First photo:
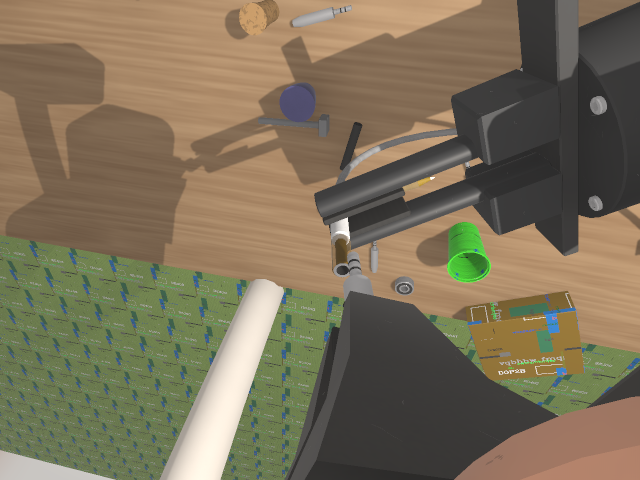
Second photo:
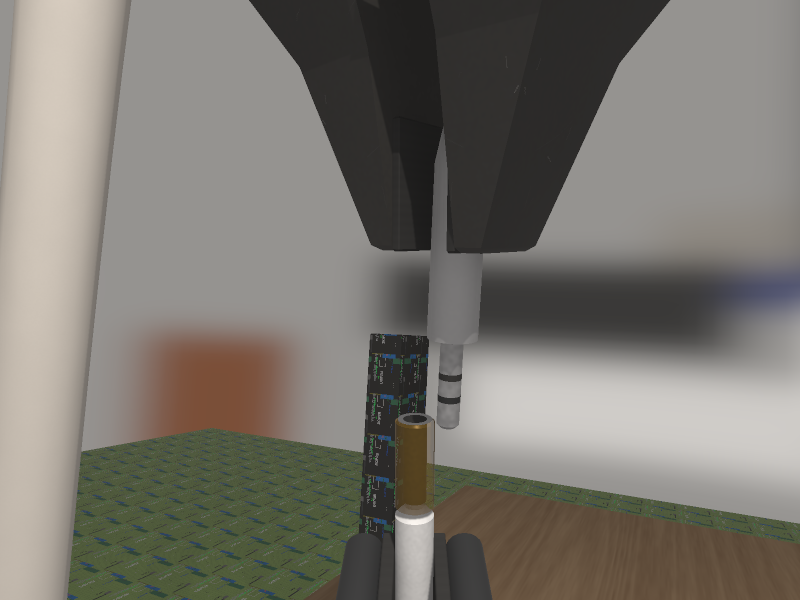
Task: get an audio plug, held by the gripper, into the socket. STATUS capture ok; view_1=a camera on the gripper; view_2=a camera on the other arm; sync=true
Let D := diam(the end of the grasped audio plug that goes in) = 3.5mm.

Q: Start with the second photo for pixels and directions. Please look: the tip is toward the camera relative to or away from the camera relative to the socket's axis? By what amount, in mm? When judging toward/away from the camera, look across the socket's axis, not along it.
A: toward, 5 mm
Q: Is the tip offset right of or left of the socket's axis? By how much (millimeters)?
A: right, 5 mm
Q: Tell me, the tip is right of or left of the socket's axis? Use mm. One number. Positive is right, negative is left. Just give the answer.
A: +5
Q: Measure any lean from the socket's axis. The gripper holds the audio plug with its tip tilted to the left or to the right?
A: The tip is tilted to the left.
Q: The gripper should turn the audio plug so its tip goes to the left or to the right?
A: So the tip goes to the right.
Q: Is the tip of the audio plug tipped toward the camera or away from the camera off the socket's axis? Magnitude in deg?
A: away, 1.7 deg
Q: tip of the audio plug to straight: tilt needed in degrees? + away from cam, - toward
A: -1.7°
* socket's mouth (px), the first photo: (342, 270)
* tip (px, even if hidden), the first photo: (352, 255)
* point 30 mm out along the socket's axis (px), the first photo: (348, 348)
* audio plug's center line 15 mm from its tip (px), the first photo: (357, 288)
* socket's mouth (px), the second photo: (415, 419)
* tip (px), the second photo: (447, 426)
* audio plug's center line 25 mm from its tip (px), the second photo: (456, 265)
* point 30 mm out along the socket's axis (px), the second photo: (416, 235)
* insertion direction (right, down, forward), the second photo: [-0.01, 0.99, 0.13]
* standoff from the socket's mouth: 1 mm
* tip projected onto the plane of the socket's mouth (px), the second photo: (447, 430)
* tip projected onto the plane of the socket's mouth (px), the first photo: (352, 253)
